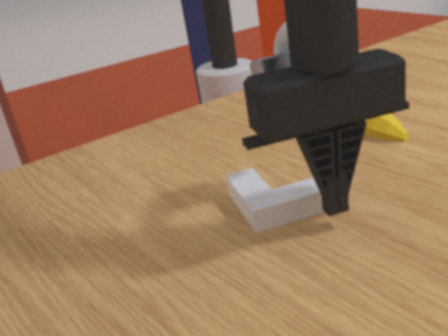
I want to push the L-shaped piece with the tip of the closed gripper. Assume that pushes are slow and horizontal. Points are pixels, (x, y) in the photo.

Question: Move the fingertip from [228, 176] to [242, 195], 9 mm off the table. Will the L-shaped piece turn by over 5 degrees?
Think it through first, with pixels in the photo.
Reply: In the photo, it goes mostly down.
The center of mass is at [272, 198].
The push's line passes left of the center of mass.
Pushing down, left of the center of mass, turns it counterclockwise.
Answer: Yes
